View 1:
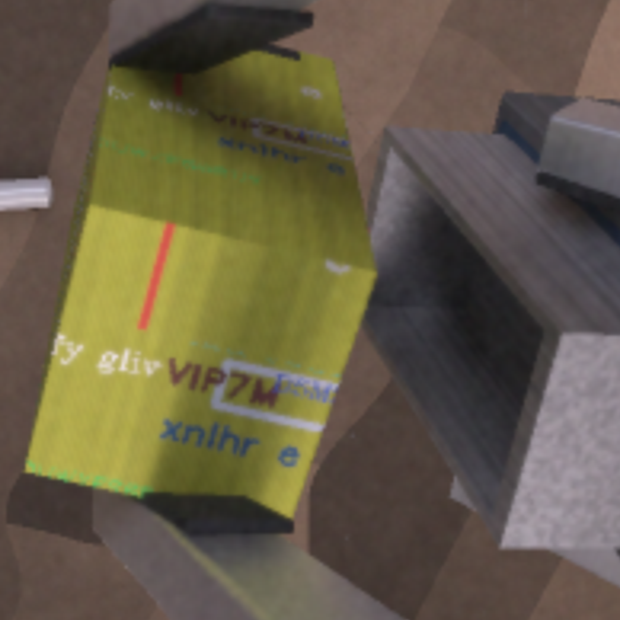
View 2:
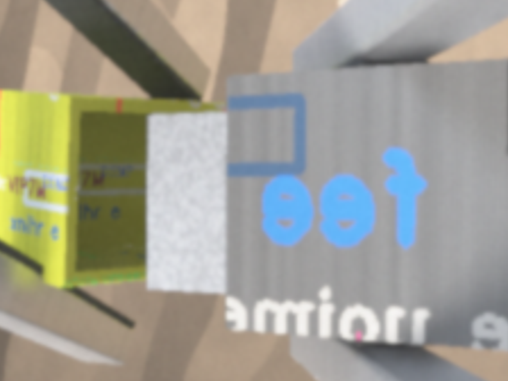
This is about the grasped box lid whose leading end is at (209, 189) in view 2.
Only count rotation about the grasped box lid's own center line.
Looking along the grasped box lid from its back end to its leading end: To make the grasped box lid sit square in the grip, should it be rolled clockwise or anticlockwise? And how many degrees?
anticlockwise, 27 degrees

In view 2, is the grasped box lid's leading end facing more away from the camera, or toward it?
toward

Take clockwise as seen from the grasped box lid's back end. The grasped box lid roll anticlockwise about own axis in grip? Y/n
no

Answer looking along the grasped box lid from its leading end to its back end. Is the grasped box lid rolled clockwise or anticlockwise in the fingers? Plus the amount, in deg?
anticlockwise, 27 degrees

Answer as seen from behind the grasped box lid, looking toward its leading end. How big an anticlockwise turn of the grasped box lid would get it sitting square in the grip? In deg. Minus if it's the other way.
27
